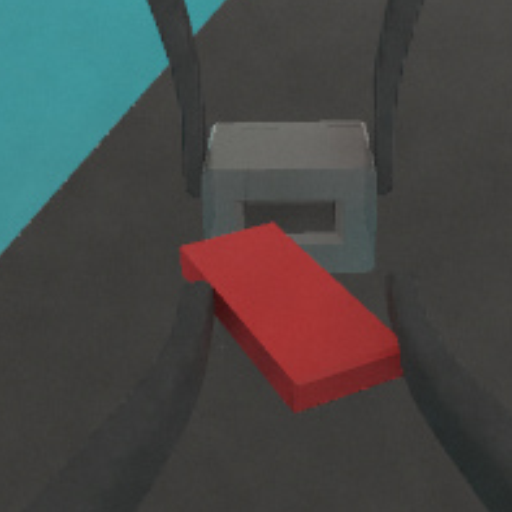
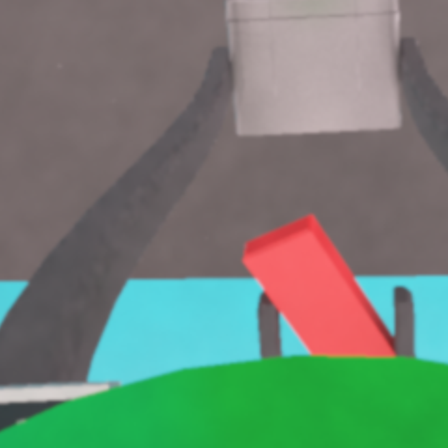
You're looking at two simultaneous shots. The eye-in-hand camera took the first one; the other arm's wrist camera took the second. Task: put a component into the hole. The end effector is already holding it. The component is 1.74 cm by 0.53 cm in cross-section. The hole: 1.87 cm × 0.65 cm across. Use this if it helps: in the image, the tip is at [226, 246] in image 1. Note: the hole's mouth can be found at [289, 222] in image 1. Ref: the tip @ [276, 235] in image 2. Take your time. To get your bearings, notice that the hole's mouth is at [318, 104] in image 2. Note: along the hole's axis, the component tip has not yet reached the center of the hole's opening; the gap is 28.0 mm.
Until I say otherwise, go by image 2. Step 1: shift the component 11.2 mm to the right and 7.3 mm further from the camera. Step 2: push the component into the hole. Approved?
Not yet. Tilt the component's rear end 26° to the left, pivoting on its tip. Twist it 3° clockwise, as seen from its rear end. Then make that move, and slide it straight in.

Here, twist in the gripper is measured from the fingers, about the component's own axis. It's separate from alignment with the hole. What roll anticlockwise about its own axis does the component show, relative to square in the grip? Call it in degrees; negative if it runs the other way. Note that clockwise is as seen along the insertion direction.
-1
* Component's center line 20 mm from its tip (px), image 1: [276, 298]
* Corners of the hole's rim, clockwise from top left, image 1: [242, 207], [335, 206], [335, 236], [243, 237]
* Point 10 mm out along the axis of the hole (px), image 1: [289, 243]
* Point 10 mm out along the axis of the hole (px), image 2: [320, 143]
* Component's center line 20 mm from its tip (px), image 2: [319, 296]
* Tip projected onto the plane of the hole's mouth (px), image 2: [268, 125]
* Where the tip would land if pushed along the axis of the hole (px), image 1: [234, 186]

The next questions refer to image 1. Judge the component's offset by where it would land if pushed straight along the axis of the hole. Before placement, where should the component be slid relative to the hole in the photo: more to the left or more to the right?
It should be slid more to the right.

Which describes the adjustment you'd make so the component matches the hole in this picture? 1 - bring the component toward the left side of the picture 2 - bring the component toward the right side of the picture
2
